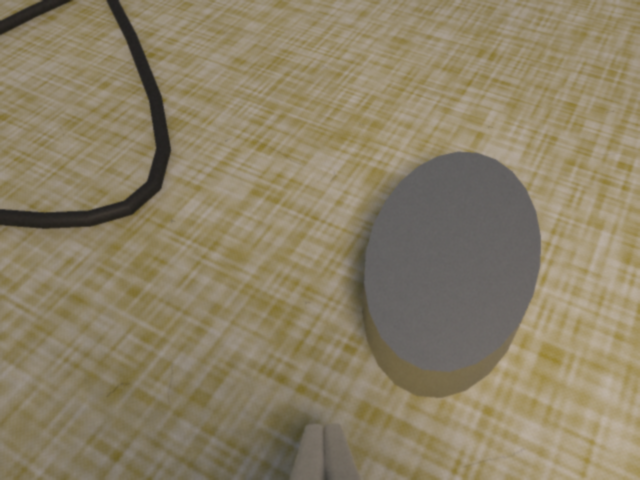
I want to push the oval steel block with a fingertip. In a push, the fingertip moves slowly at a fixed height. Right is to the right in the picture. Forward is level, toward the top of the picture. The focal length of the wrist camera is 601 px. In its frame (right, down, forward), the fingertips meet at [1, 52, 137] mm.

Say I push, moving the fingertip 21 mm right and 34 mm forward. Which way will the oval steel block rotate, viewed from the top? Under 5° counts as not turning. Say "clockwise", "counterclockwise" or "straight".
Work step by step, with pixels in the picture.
The push goes from [324, 467] to [402, 337].
In the picture, it goes mostly up.
The center of mass is at [450, 260]. Projected to the push's height, it's at [451, 256].
The push's line passes through the center of mass.
Pushing up, through the center of mass, slides it with almost no turn.
Answer: straight

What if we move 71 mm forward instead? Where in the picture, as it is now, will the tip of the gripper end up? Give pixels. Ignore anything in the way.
[323, 231]

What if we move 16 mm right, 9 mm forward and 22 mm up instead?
[402, 385]

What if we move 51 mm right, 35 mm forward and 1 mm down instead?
[518, 334]

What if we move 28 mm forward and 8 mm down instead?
[324, 370]
